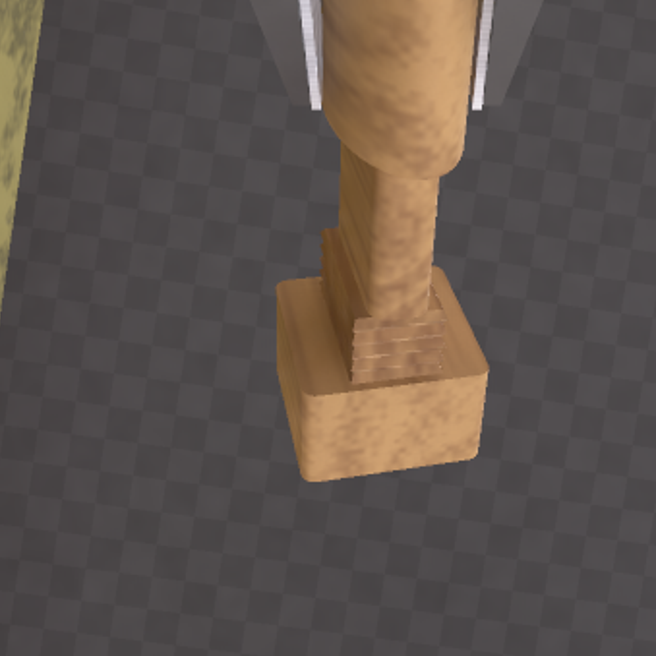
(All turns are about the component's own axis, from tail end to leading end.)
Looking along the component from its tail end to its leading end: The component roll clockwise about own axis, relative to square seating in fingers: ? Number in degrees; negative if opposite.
-14

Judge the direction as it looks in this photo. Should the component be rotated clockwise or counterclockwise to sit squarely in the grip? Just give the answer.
Clockwise
